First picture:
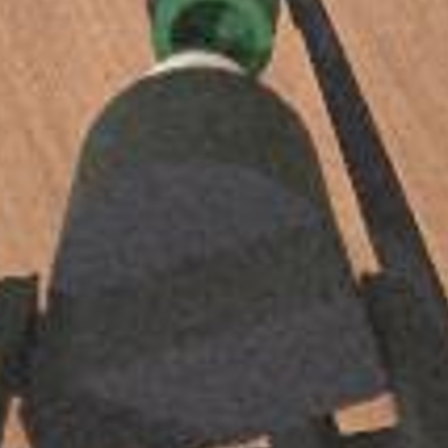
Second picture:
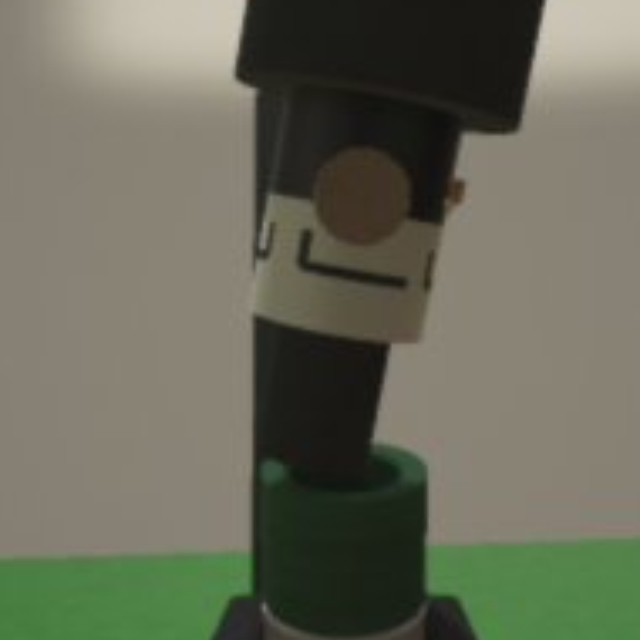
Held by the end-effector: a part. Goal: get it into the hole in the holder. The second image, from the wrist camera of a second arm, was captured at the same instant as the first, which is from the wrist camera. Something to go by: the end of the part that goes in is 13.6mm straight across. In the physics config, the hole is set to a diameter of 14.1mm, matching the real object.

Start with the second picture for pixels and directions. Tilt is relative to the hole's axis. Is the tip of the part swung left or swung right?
It's swung left.
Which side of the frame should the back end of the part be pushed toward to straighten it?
Left
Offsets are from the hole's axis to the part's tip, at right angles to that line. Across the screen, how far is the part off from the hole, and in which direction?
4 mm to the left
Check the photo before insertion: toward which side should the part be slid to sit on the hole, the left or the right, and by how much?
The right, 4 mm
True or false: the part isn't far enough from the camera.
True
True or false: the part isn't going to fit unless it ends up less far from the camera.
False
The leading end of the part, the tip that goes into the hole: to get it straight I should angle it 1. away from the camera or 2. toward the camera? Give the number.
1
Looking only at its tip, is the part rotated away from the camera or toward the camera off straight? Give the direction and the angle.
Toward the camera, 5°
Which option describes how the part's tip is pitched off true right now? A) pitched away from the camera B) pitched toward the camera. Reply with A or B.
B
